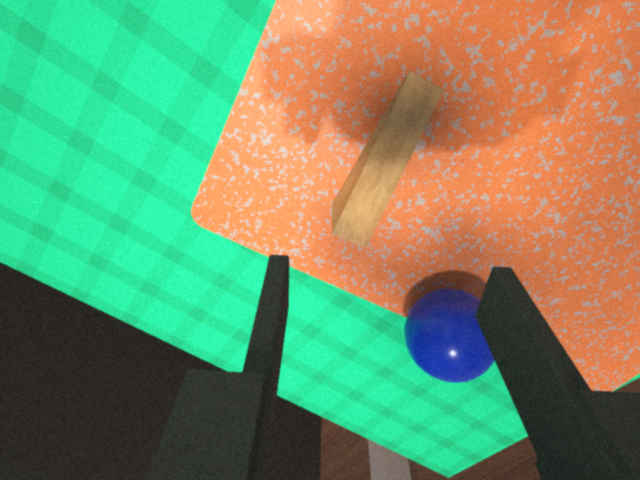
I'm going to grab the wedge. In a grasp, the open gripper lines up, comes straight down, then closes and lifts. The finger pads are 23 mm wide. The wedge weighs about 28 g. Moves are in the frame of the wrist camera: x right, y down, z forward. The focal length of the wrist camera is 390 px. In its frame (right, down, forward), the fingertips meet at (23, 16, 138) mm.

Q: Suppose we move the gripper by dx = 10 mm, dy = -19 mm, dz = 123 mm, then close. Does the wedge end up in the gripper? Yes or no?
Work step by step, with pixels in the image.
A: Open fingertips: (318, 232) and (419, 237)
Their height above the table: 13 mm
Way in: clear.
The fingers overlap it by 26 mm from their tips.
They only catch its edge, so the first finger pushes it aside.
Answer: No

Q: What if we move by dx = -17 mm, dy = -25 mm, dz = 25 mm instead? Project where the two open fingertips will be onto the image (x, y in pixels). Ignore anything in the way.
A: (253, 213) and (415, 222)

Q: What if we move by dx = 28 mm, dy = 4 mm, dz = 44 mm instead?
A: (357, 279) and (502, 287)

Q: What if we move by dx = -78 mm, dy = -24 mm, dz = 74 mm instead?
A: (156, 221) and (282, 228)

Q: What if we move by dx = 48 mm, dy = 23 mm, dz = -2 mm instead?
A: (426, 346) and (620, 356)

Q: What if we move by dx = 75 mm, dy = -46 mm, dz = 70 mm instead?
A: (440, 180) and (567, 187)

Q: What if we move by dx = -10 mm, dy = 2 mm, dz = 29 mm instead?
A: (270, 277) and (429, 286)

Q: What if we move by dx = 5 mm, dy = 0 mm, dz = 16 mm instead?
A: (304, 275) and (475, 284)

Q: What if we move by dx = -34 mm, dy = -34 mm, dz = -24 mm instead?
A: (166, 170) and (398, 182)
